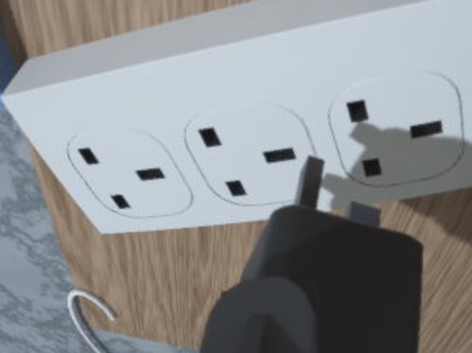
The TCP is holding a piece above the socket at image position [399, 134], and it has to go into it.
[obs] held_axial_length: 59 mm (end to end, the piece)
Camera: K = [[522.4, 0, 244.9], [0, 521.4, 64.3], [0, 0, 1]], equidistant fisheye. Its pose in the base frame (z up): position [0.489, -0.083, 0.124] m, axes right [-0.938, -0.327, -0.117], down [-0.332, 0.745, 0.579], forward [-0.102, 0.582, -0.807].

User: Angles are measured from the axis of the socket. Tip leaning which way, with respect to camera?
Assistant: Toward the camera.

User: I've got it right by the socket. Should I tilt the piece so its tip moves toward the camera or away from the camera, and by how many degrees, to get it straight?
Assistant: Tip away from the camera, 3°

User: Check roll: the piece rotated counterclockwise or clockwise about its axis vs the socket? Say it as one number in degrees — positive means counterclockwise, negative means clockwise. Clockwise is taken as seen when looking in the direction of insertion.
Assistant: -32

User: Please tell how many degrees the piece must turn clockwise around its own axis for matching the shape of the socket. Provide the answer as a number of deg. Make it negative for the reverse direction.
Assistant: -32

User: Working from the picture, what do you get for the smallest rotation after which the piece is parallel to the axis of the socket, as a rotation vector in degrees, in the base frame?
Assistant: [6, -4, 0]

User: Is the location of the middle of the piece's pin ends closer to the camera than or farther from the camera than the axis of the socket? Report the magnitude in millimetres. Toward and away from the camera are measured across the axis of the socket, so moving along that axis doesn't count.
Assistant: Farther, 1.8 mm

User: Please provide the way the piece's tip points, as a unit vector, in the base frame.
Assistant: [-0.08, -0.11, -0.99]

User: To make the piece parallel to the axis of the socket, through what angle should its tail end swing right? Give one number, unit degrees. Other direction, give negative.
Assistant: 7

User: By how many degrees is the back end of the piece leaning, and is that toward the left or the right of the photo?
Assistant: 7°, toward the left.

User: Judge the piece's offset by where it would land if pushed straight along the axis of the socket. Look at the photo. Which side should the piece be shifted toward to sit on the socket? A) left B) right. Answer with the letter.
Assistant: B

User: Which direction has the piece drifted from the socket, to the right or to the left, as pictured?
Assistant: It has drifted to the left.

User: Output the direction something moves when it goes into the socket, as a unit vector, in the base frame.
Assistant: [0.00, 0.00, -1.00]
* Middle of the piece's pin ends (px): (335, 200)
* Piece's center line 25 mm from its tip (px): (321, 289)
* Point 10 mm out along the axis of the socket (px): (403, 161)
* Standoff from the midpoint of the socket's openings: 19.5 mm
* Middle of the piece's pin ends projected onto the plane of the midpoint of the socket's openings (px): (335, 145)
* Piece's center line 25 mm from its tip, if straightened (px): (335, 286)
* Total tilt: 8°
